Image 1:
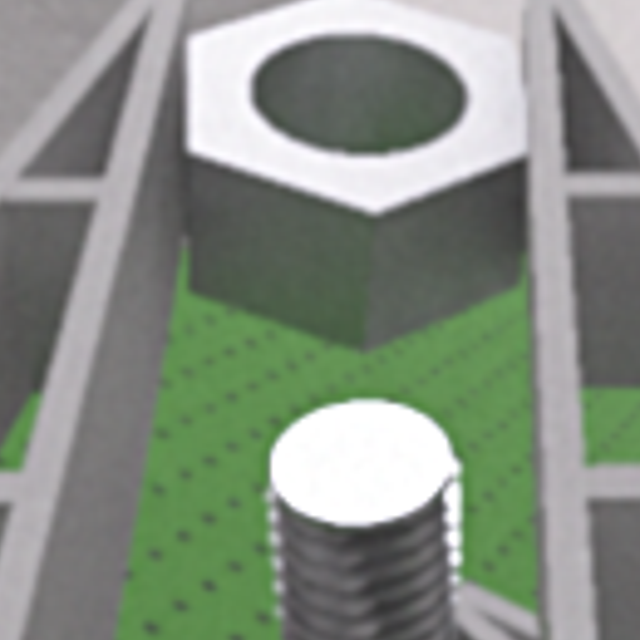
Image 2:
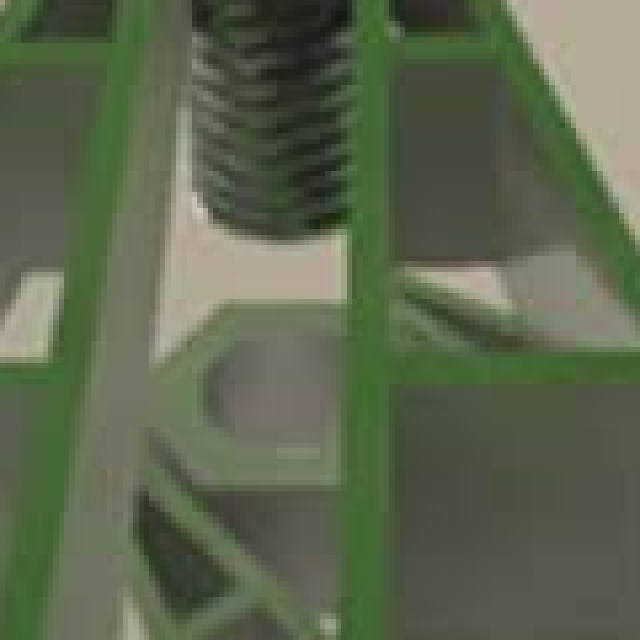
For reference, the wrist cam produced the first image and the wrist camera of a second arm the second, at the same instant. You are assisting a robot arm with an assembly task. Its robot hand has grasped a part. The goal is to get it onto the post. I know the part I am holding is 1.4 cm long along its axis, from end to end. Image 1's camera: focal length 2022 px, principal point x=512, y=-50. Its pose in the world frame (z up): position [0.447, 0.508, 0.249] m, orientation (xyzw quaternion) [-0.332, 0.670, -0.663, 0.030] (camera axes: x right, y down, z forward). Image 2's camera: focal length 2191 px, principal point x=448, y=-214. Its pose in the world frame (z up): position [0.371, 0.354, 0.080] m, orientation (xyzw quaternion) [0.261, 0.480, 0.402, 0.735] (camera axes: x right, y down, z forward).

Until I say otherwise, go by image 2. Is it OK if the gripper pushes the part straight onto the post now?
Not yet. Tilt the part's rear end 2 degrees right and 7 degrees away from the camera, pivoting on its leading end. Then slide it straight on.
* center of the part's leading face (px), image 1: x=349, y=231
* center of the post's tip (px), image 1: x=361, y=460
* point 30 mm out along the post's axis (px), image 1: x=345, y=157
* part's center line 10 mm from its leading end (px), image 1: x=356, y=129
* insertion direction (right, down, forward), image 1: [0.01, 0.90, 0.44]
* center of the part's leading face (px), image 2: x=297, y=388
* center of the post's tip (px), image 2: x=288, y=185
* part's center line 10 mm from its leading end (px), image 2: x=297, y=480
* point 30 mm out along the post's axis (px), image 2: x=301, y=448
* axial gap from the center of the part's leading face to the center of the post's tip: 0.0229 m
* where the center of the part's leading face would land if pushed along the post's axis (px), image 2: x=287, y=184
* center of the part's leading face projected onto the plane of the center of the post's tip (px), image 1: x=361, y=459
